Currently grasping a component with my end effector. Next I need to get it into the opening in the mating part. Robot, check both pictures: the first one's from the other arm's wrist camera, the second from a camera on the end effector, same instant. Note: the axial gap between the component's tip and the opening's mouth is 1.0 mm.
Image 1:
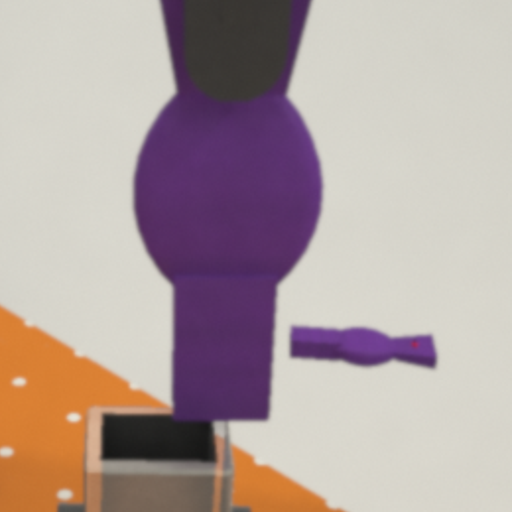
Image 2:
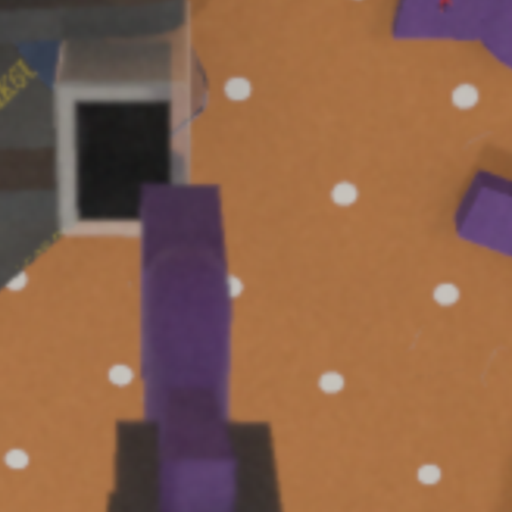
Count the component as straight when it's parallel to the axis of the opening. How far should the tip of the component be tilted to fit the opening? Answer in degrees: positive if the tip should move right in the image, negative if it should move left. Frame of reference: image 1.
-1.5°
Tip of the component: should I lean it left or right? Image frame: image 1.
Left.
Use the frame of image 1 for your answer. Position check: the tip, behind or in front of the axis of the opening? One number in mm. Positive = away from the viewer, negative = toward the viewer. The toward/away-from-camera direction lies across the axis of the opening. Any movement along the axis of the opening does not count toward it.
6
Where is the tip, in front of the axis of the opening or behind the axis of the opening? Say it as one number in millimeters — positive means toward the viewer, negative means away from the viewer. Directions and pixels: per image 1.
-6
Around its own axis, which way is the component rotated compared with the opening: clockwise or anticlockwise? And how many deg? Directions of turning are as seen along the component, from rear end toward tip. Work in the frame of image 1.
Clockwise, 1.1°
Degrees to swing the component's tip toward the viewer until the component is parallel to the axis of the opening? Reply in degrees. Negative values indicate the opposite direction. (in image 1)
-1.5
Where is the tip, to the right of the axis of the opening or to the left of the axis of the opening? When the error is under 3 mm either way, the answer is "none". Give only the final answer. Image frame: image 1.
Right
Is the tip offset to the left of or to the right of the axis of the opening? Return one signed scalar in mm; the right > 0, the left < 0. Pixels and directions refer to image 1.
7
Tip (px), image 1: (219, 404)
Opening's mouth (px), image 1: (157, 436)
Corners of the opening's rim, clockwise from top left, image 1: (102, 413), (211, 415), (216, 461), (101, 459)
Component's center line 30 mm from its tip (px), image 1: (227, 172)
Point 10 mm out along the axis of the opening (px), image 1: (160, 364)
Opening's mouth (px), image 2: (123, 162)
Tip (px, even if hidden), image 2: (179, 233)
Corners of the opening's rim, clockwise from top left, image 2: (74, 102), (170, 102), (170, 220), (77, 220)
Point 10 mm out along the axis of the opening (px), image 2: (119, 207)
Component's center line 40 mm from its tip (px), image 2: (190, 452)
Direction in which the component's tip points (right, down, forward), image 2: [-0.01, -0.38, 0.92]
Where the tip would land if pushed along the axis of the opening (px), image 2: (179, 229)
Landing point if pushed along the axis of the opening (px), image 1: (218, 411)
